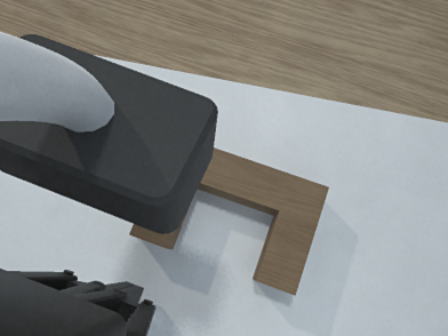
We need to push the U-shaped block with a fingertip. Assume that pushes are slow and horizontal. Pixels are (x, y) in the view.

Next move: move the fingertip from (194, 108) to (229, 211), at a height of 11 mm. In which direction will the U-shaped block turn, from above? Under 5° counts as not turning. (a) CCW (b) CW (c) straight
a
